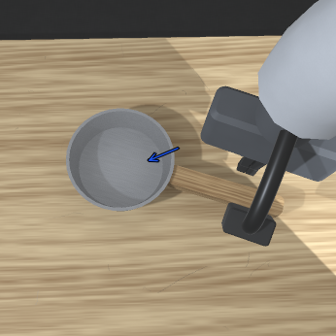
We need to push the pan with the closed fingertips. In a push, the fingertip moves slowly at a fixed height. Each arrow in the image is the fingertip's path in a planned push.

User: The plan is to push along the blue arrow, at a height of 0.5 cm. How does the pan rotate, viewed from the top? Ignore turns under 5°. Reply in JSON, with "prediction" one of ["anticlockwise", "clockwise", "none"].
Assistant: {"prediction": "none"}
